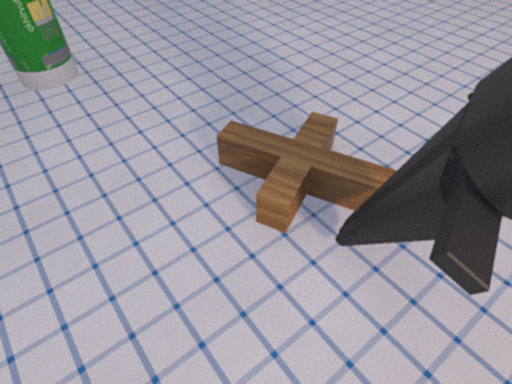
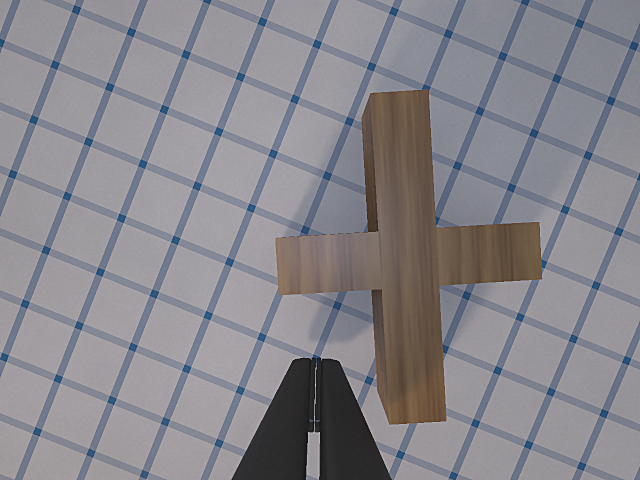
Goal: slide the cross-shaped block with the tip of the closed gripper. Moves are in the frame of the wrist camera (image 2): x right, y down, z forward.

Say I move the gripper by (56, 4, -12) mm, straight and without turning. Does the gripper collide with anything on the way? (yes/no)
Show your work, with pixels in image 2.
Path of the gripper's tip: (316, 362) to (493, 388)
Height above the table: 6 mm to 18 mm
After 10 mm, a finger hits the cross-shaped block at (390, 417).
Answer: yes
